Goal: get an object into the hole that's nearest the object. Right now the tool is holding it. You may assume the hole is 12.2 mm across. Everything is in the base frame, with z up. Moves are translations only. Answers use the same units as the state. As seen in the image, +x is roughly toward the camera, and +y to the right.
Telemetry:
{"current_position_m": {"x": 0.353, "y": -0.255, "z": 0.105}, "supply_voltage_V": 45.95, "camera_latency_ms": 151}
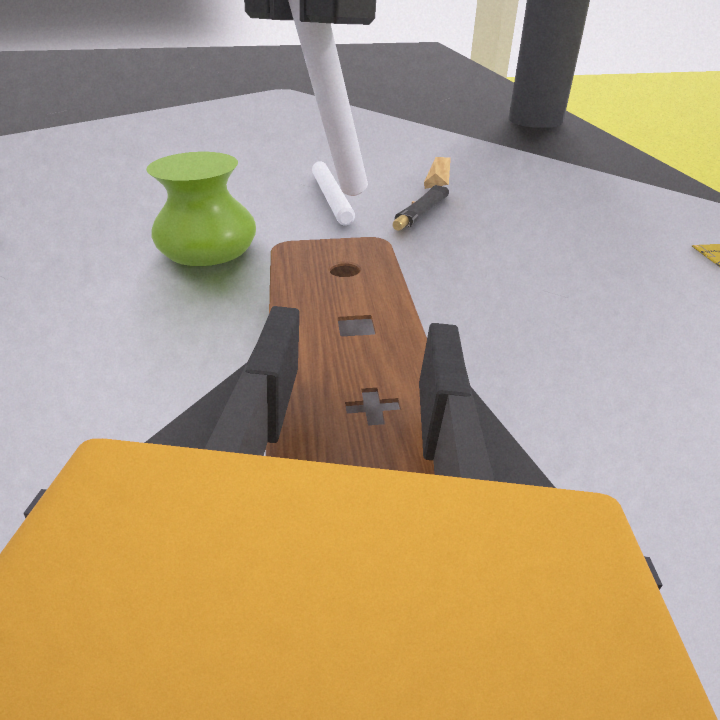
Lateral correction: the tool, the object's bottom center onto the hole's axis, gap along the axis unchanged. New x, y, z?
{"x": 0.360, "y": -0.260, "z": 0.105}

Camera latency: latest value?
151 ms

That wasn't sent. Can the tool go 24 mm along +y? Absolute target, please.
{"x": 0.353, "y": -0.231, "z": 0.105}
